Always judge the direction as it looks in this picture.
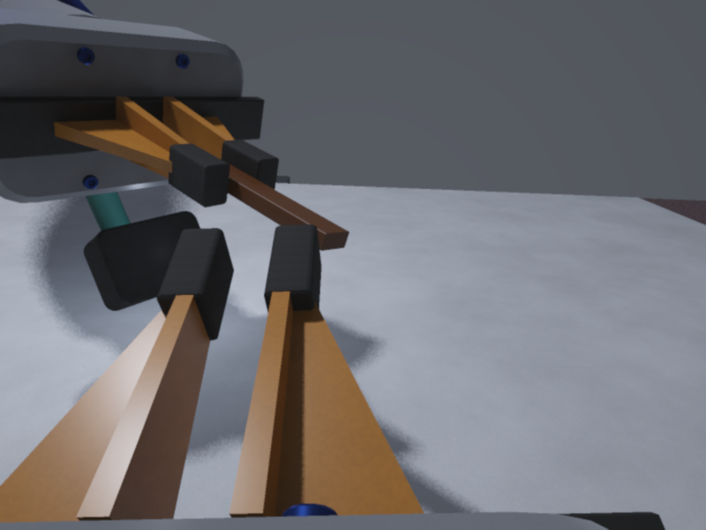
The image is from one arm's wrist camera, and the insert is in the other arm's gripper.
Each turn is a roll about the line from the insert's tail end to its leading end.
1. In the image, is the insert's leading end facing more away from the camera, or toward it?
Toward
